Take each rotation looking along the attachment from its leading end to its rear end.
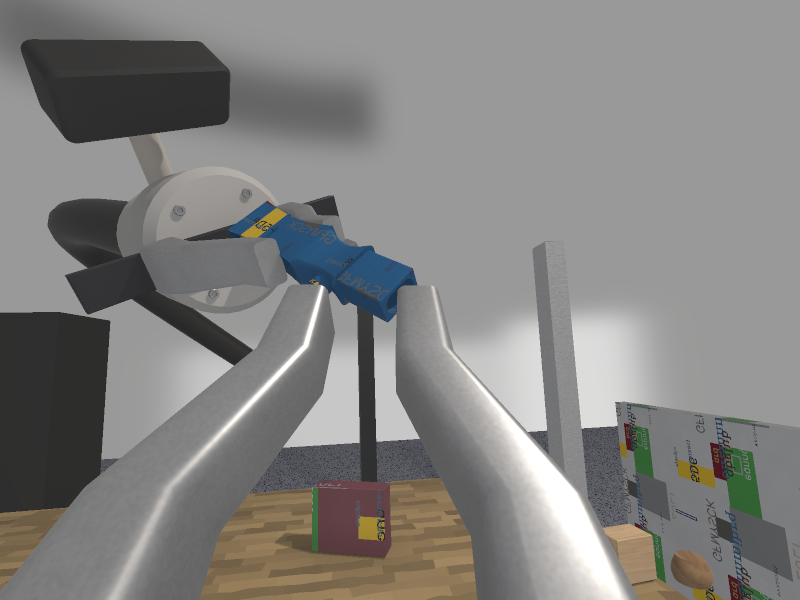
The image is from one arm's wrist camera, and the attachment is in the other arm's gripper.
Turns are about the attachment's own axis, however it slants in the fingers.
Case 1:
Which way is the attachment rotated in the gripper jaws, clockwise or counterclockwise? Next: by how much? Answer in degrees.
counterclockwise, 20°
